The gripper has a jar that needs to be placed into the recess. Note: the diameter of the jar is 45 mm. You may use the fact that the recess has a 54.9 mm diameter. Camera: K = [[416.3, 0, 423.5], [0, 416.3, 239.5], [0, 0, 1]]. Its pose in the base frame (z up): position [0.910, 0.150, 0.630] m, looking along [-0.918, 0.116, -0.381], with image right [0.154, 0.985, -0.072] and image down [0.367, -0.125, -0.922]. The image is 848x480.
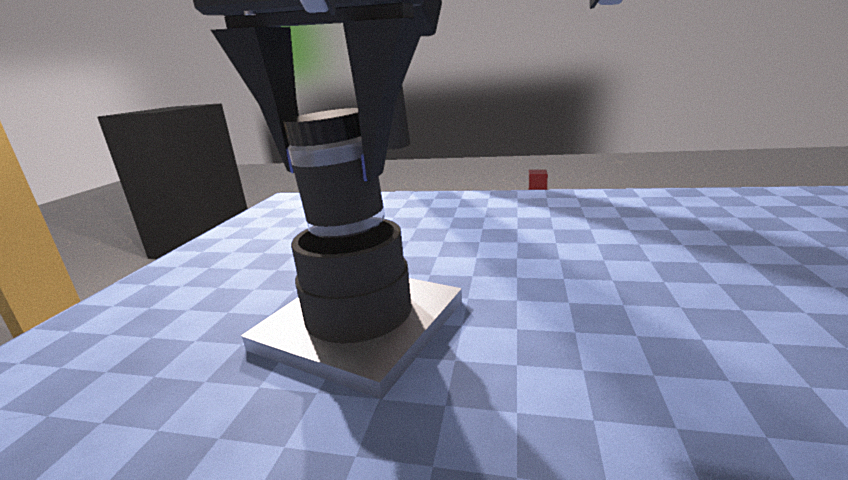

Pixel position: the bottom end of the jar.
(347, 223)

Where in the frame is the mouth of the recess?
(346, 234)

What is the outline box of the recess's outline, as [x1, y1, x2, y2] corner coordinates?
[298, 218, 394, 254]

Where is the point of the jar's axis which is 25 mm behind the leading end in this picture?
(339, 182)

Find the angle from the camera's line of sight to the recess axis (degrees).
70

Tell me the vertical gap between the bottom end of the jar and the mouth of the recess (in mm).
4

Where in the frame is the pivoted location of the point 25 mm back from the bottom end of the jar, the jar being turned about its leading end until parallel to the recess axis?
(341, 182)

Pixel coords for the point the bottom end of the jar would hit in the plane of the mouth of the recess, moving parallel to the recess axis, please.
(348, 230)

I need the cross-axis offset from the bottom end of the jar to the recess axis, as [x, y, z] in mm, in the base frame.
[6.7, -1.0, 0.0]

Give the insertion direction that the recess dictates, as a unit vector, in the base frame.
[0.00, 0.00, -1.00]

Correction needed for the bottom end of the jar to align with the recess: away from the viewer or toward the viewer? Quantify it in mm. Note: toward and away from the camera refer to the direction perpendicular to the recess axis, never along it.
7 mm toward

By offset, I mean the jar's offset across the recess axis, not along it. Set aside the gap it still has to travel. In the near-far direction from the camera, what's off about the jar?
It's too far from the camera.

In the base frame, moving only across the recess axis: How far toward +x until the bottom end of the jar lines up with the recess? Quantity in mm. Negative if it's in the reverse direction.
7

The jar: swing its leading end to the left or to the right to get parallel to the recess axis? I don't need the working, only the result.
left

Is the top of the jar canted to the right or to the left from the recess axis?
left

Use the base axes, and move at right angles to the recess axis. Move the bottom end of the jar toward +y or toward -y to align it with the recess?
-y
